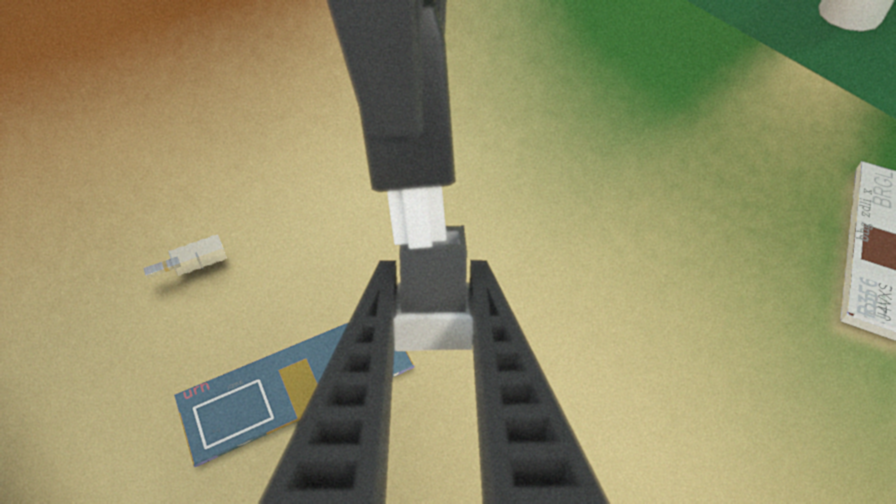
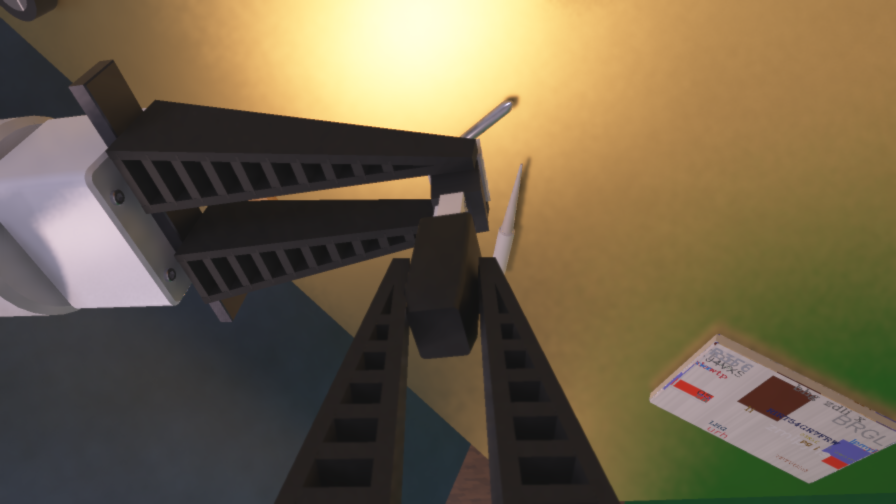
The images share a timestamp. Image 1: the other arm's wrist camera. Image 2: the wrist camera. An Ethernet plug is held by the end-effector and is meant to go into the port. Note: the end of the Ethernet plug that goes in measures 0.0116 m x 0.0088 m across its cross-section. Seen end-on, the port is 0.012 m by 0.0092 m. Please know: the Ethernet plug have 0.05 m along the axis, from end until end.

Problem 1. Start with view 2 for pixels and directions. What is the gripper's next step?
Tilt the Ethernet plug's back end 6° right and 4° farther from the camera, pivoting on its tip. Shift the Ethernet plug 1 mm right and 3 mm farther from the camera. Then push it straight in.
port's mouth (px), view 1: x=433, y=237
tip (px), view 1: x=420, y=235
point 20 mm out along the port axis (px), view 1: x=432, y=154
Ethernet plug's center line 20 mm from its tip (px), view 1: x=411, y=154
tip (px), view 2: x=456, y=210
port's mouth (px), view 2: x=460, y=215
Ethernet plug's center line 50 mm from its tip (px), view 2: x=439, y=333
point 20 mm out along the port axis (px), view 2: x=463, y=261
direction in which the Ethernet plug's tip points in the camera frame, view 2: [0.09, -0.60, 0.79]
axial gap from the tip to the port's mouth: 1 mm
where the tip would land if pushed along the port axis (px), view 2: x=455, y=208
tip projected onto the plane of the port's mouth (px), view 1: x=420, y=239
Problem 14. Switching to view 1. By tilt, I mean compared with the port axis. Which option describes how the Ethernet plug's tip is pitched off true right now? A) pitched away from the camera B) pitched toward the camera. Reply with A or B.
A
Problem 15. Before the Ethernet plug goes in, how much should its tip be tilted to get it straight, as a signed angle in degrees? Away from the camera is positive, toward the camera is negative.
-6°
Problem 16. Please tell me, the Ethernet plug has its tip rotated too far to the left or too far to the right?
Too far to the right.
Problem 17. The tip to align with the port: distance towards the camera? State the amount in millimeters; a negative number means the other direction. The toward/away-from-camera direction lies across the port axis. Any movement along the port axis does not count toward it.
-1
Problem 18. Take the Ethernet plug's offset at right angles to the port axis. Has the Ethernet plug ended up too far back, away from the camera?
No
